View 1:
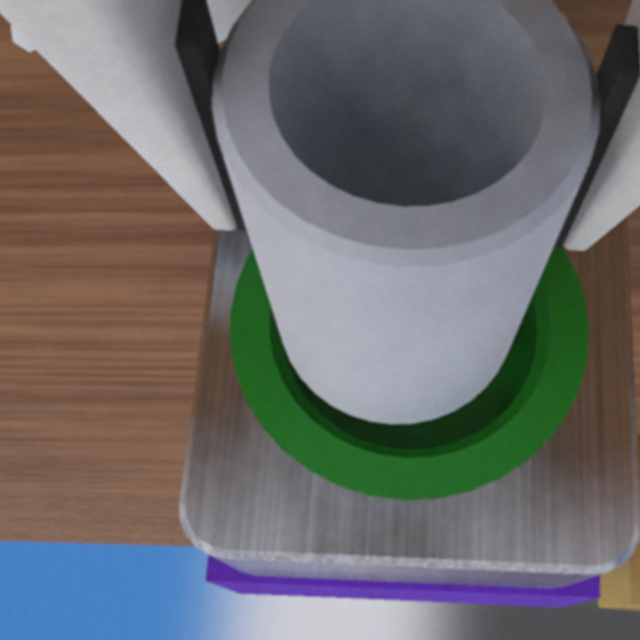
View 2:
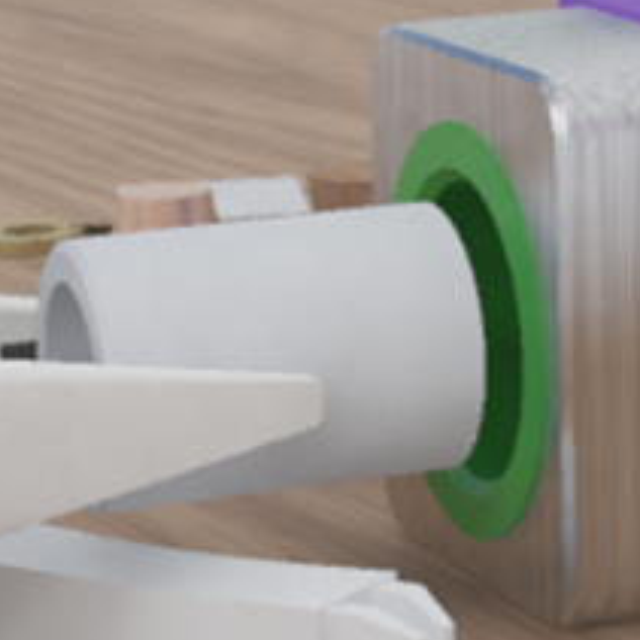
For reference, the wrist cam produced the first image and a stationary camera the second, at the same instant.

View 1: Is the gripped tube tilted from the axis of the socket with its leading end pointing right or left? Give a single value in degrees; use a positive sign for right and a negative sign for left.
0

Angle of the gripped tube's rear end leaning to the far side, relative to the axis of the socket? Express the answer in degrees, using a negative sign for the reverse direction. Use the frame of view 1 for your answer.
0

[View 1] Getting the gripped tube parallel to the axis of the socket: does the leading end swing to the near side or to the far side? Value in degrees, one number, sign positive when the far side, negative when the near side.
0
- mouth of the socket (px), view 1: [411, 320]
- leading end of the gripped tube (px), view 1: [397, 311]
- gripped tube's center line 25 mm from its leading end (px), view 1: [401, 237]
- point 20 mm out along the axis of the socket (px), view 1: [415, 268]
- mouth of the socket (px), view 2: [460, 332]
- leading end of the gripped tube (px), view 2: [434, 335]
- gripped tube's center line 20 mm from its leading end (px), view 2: [308, 350]
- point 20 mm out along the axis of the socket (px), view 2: [335, 347]
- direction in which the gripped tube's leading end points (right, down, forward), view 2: [0.95, -0.14, 0.29]
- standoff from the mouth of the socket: 5.0 mm
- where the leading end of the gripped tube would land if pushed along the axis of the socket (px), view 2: [466, 332]
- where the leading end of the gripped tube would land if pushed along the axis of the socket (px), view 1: [396, 323]
